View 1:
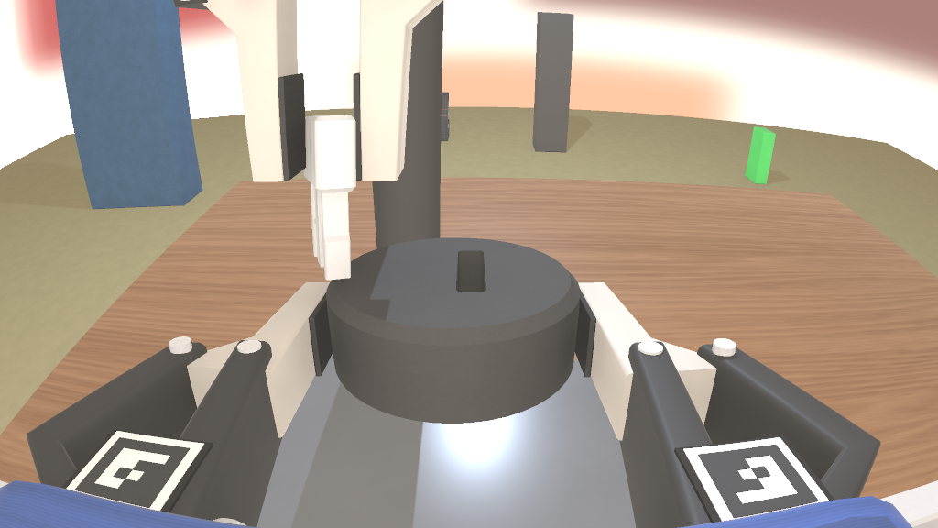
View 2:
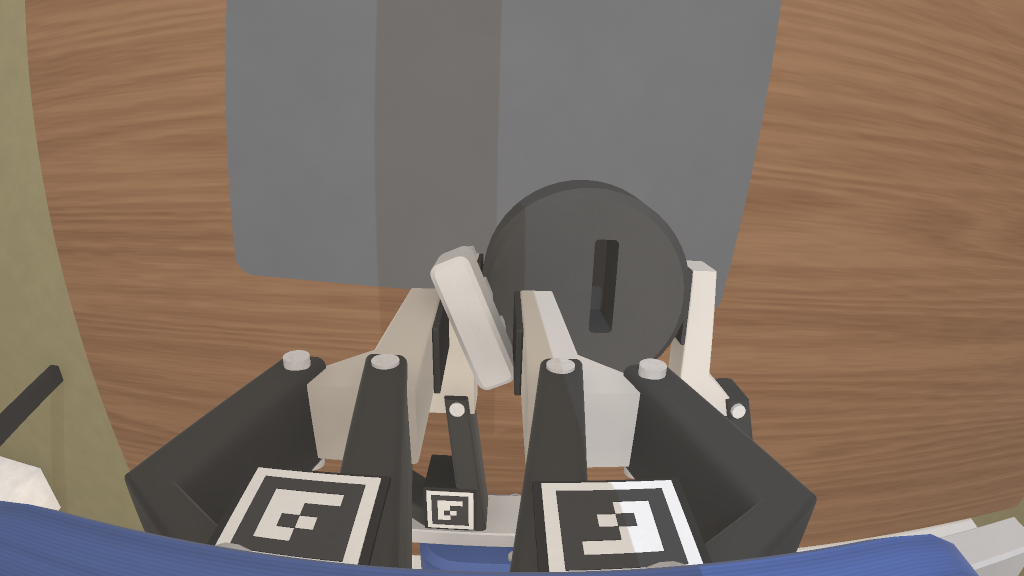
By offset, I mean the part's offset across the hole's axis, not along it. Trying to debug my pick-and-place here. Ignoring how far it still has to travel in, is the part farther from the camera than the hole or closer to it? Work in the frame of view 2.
Closer
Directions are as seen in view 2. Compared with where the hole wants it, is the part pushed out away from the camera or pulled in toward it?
Pulled in
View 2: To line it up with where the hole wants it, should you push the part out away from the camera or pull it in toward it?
Push out
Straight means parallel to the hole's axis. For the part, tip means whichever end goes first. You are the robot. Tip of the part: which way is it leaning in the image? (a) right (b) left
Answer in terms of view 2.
b
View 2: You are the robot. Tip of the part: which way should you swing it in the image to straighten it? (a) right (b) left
a
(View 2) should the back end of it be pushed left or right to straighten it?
left
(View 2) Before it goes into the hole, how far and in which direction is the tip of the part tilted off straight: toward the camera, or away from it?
4° away from the camera
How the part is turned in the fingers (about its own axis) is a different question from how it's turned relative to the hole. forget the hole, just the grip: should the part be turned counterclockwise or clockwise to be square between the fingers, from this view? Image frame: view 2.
clockwise
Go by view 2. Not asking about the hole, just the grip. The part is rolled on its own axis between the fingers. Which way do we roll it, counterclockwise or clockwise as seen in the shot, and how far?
Clockwise, 23°
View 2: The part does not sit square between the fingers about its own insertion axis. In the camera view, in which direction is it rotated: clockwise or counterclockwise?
Counterclockwise
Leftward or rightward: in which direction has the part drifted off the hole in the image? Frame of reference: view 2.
Leftward
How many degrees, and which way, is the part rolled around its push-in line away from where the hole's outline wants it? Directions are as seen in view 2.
23° counterclockwise.
